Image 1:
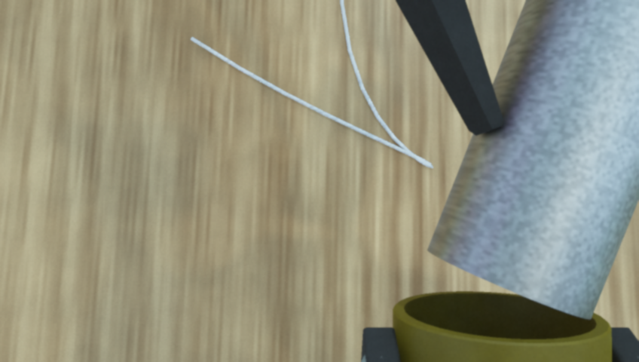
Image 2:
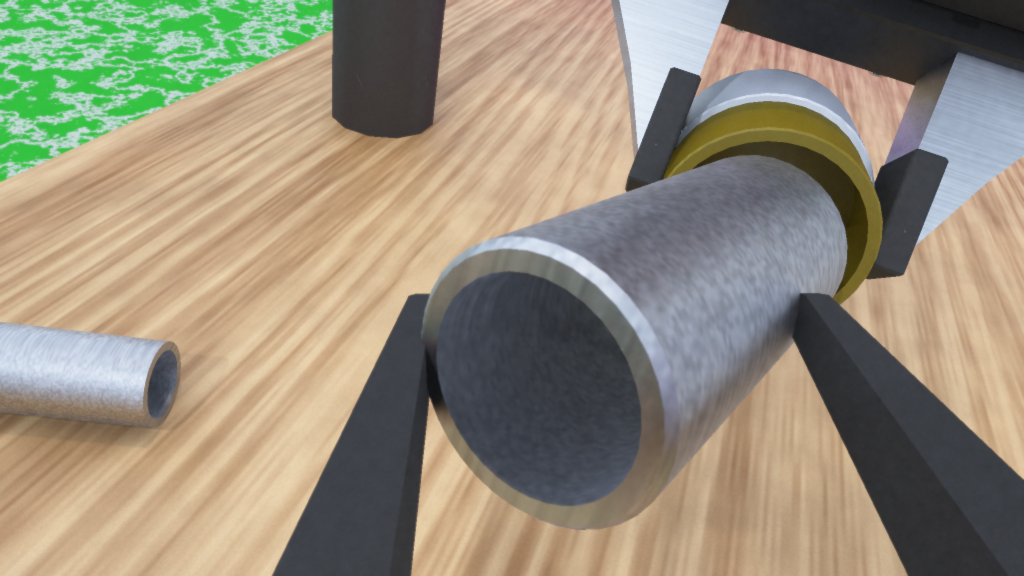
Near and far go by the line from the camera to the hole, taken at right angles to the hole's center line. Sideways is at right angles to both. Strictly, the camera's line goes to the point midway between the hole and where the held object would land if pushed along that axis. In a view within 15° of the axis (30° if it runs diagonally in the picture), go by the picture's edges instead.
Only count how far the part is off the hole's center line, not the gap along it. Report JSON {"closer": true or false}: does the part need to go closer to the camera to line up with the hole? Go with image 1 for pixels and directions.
{"closer": true}
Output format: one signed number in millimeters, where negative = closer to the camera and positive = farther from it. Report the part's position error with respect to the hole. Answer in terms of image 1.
1.1
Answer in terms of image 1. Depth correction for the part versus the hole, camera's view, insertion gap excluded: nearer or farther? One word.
nearer
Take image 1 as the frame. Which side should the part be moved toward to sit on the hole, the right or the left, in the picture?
left
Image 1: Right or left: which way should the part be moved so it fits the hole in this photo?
left
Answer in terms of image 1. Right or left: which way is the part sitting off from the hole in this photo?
right
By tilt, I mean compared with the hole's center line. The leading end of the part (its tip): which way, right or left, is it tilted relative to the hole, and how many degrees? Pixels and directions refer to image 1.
Left, 21°
